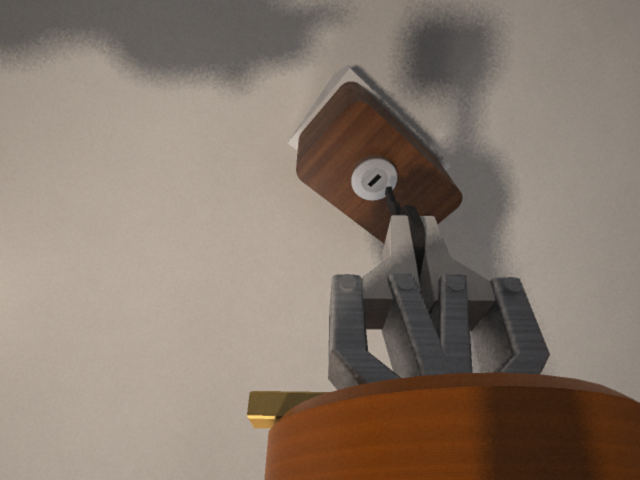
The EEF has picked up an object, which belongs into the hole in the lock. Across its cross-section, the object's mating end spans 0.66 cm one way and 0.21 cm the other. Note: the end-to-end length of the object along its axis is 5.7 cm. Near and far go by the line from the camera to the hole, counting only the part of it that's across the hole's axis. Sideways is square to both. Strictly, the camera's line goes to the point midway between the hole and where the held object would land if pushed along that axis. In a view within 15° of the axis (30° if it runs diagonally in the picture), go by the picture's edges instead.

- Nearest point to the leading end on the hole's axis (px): (379, 196)
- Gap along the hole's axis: 1.58 cm
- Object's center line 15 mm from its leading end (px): (393, 205)

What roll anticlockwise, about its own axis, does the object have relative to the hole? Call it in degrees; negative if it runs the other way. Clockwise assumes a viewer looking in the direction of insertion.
40
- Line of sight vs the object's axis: 26°

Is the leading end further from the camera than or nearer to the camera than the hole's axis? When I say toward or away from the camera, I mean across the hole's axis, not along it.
Nearer

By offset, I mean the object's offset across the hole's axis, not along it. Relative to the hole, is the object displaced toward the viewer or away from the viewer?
Toward the viewer

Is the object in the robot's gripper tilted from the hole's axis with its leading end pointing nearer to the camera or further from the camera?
Further

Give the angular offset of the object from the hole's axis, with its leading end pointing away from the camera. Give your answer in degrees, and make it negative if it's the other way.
4
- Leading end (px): (387, 189)
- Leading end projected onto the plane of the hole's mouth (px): (382, 173)
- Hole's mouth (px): (374, 180)
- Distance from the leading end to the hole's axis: 0.46 cm
